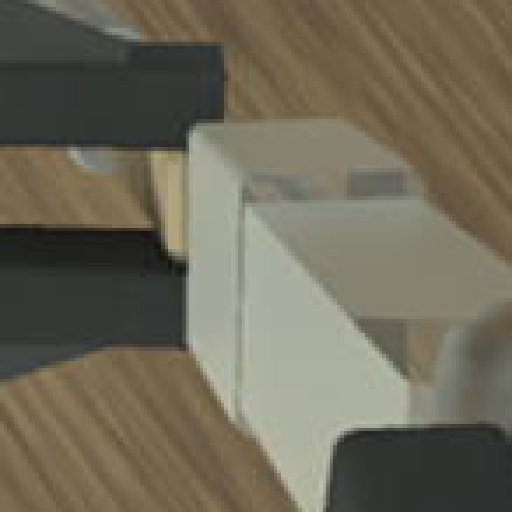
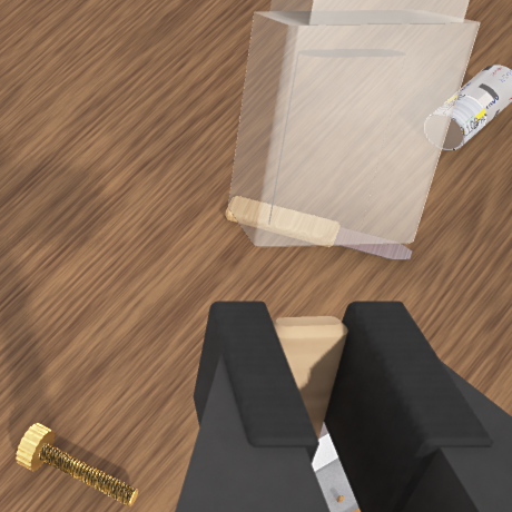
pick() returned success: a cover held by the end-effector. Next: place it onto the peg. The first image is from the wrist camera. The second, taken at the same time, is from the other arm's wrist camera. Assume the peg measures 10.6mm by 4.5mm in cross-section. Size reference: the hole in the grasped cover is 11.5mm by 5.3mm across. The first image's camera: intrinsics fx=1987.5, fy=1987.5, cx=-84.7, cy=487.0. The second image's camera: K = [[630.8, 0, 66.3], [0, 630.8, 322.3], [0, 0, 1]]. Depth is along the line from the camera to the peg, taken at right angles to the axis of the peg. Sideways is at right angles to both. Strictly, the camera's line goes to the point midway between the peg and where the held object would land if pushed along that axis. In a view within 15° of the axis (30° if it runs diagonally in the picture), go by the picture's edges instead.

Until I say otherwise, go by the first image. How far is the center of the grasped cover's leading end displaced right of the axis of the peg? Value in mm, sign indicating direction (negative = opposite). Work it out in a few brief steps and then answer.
Leading end at [266, 236], peg at [194, 208]
Gap along the axis ≈ 11.6 mm
Pushed straight on, it lands at [242, 208]
Its miss has a component of 48.0 px right
Scale that way ≈ 11.23 px/mm
Offset = 48.0 / 11.23 = 4.3 mm
Answer: +4.3
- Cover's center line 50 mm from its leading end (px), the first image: [423, 412]
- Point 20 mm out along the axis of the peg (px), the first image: [232, 258]
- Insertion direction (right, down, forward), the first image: [-0.02, -0.33, 0.94]
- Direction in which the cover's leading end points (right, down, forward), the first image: [-0.02, -0.33, 0.94]
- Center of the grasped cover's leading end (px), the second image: [314, 225]
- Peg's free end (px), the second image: [308, 321]
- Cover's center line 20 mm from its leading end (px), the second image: [351, 54]
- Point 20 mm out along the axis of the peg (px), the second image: [342, 170]
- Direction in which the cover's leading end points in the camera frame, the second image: [0.01, 0.85, 0.52]
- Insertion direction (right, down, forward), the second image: [0.01, 0.85, 0.52]
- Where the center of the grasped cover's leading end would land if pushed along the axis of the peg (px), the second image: [297, 304]
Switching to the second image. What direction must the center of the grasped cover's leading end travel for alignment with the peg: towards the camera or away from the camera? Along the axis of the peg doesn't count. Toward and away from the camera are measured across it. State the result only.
Towards
